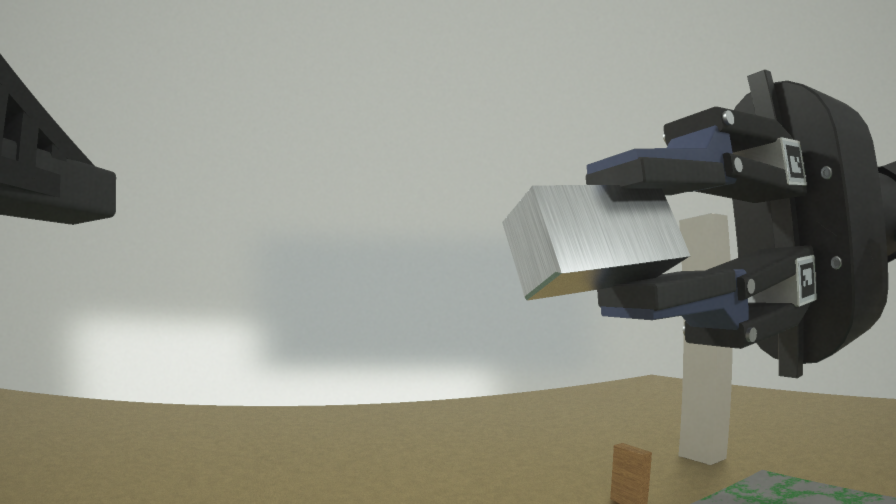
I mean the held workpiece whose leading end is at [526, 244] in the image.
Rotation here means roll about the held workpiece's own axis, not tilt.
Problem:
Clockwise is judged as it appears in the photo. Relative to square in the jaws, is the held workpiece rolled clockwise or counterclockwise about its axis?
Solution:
Counterclockwise
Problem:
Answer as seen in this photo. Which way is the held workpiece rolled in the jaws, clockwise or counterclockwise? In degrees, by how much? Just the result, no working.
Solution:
22° counterclockwise
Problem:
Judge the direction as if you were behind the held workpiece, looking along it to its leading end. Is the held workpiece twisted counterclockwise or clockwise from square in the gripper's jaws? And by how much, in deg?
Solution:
22° clockwise
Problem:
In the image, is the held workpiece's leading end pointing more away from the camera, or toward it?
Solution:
Toward
